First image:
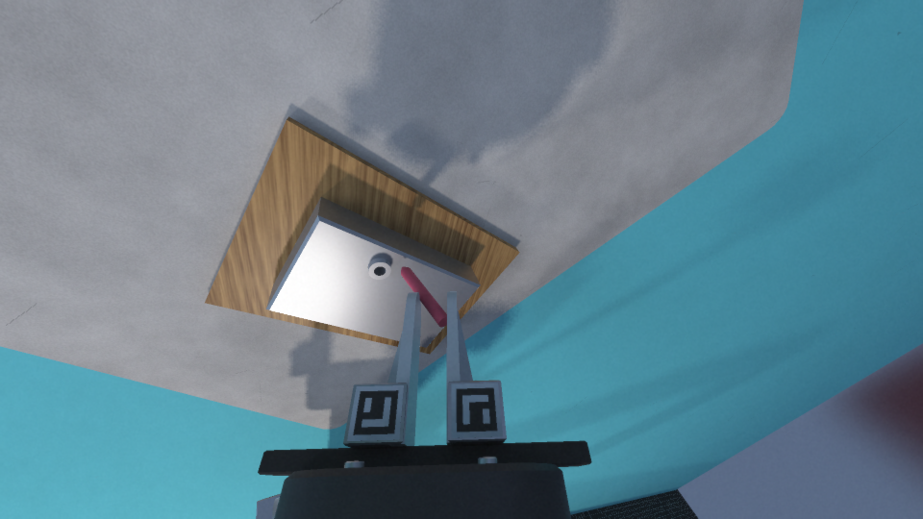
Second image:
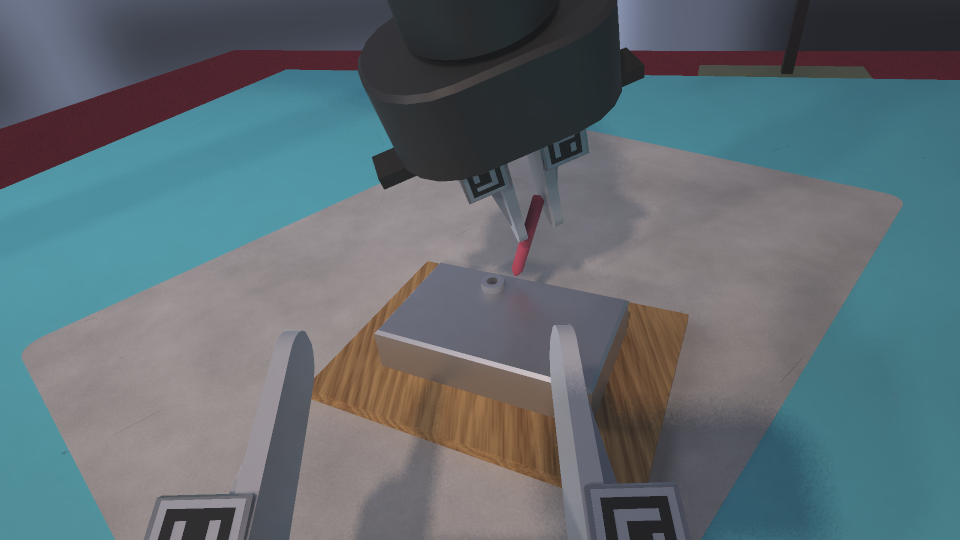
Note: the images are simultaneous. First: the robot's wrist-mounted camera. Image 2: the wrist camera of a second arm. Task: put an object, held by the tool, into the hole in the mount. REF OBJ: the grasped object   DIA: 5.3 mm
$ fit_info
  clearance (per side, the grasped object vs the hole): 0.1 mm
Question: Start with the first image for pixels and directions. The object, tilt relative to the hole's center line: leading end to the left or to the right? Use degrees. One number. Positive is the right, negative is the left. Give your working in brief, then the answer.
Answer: Leading end at (403, 268)
30 mm back along its center line: (433, 307)
If it were straight, that would be at (413, 312)
The difference has a component of 21.2 px to the right
At about 2.46 px/mm, that's 21.2 / 2.46 = 8.6 mm
Its rear end leans asin(8.6 / 30) = 17° that way, so its leading end points to the left
Answer: -17
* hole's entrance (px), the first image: (379, 271)
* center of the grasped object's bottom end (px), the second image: (515, 274)
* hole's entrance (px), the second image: (492, 280)
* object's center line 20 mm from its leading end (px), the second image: (527, 236)
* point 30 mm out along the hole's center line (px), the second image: (487, 222)
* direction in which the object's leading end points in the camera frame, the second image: [-0.21, 0.83, 0.52]
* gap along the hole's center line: 0.9 mm
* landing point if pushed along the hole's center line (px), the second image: (515, 276)
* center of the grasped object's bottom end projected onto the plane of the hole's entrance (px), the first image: (402, 267)
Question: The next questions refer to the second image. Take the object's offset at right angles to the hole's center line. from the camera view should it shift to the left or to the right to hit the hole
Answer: to the left
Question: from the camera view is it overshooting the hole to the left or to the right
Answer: to the right
